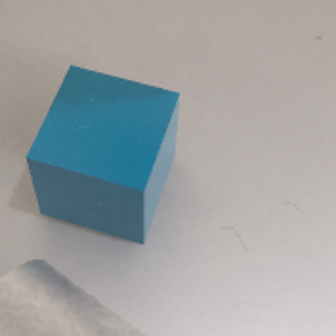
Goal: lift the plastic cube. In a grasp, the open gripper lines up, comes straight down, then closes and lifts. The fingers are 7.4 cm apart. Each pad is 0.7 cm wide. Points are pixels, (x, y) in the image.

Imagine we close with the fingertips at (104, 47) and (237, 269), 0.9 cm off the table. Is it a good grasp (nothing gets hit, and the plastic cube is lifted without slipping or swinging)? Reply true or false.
false
